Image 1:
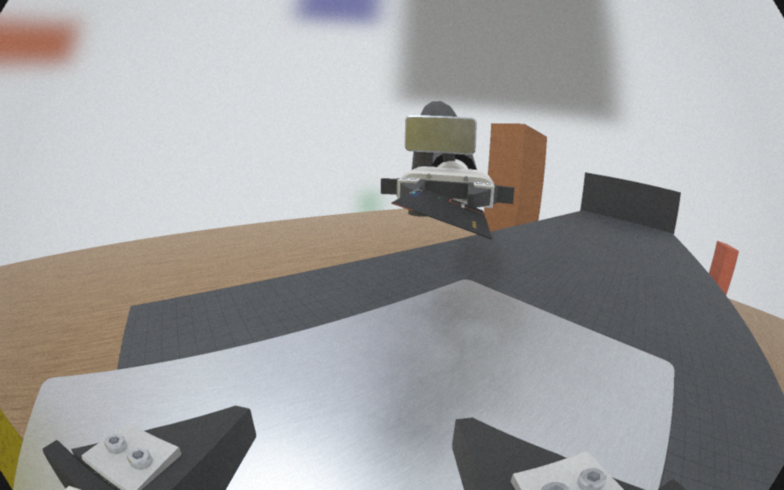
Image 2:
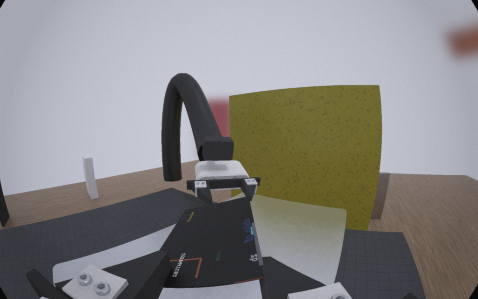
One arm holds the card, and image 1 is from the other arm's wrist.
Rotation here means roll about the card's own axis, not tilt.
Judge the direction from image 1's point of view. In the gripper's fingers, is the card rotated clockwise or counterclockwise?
Clockwise

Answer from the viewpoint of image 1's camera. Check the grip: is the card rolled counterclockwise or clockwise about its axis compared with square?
Clockwise
